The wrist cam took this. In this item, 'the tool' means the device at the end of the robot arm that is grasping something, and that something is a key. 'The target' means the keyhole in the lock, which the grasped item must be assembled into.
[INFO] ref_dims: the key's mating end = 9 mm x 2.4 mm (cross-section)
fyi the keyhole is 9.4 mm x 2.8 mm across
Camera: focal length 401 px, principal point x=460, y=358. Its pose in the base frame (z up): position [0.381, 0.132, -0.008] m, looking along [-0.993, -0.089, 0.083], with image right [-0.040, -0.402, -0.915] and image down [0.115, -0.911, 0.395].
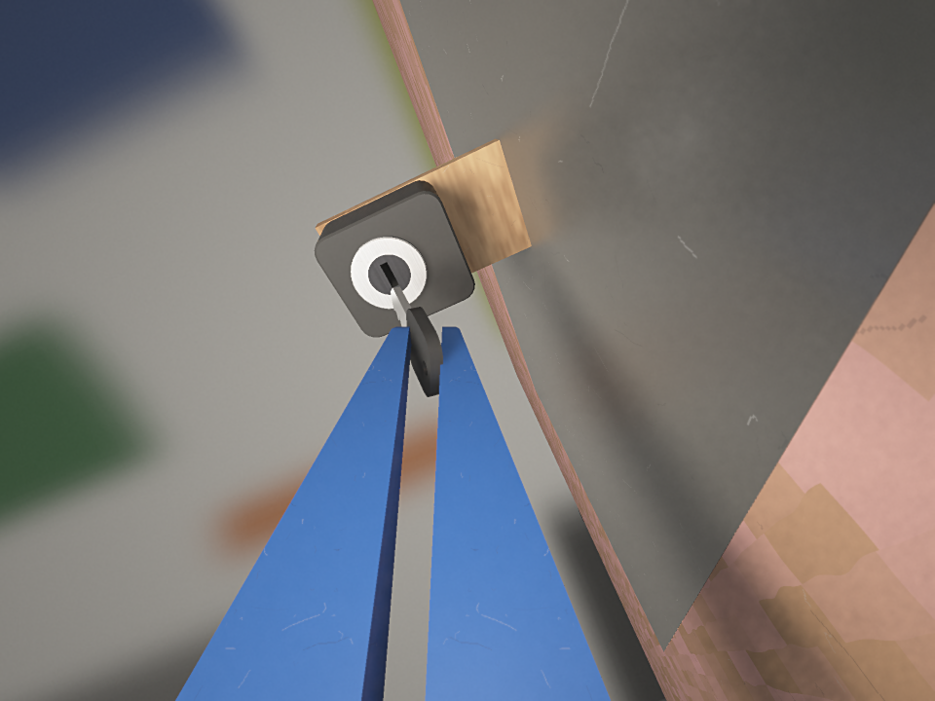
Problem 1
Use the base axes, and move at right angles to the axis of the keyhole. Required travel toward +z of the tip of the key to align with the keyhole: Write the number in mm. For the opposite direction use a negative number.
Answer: 1.1
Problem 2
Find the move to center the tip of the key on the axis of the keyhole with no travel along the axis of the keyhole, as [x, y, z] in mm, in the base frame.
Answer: [0.4, 0.8, 1.1]
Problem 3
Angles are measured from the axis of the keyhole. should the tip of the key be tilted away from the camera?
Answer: yes
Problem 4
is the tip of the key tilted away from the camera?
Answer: no
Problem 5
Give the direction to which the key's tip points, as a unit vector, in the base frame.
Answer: [-0.73, 0.67, 0.15]
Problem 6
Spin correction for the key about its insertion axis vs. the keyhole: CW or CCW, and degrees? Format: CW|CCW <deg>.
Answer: CCW 22.7
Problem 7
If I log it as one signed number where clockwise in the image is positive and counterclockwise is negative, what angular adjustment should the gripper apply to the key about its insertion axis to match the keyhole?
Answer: -22.7°
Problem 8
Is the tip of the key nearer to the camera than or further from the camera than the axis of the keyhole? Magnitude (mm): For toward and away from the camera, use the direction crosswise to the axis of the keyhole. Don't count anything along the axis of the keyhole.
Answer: 0.3 mm further
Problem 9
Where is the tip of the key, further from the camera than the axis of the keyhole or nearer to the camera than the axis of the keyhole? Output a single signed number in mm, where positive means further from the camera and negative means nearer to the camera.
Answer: 0.3
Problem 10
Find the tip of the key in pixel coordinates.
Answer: x=394, y=294
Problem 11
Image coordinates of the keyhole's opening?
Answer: x=389, y=275
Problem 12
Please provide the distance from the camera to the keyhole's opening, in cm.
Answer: 14.7 cm
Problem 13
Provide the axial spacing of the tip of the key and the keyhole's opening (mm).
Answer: 16.5
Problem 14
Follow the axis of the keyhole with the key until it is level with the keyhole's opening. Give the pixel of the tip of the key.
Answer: x=393, y=276
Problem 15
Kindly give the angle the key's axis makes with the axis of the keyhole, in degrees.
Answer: 16.5
